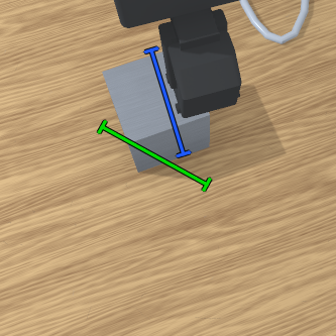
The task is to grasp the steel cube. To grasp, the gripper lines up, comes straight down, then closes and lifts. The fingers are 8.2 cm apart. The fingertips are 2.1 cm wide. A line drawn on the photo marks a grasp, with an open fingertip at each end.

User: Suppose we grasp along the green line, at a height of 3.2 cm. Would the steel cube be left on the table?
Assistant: Yes
